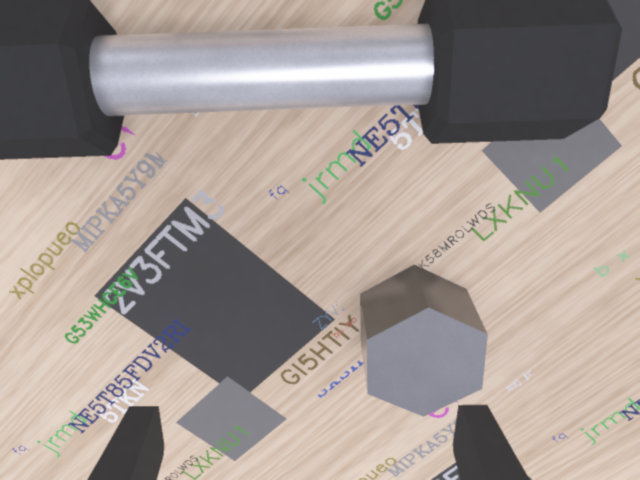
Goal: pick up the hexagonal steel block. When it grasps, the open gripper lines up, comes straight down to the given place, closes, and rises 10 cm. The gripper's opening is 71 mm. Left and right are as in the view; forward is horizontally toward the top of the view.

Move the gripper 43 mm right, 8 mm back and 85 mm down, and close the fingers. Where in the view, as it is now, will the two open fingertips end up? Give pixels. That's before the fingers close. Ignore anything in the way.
(330, 276) and (517, 276)

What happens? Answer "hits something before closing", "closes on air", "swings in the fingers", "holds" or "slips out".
slips out

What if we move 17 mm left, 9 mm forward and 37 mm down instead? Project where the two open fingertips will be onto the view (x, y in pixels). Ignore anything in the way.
(127, 310) and (371, 310)

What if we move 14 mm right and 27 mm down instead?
(233, 356) and (483, 355)

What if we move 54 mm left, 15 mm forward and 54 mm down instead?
(22, 263) and (250, 263)

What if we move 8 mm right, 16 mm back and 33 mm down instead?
(220, 386) and (453, 385)

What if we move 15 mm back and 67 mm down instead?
(209, 320) and (409, 320)
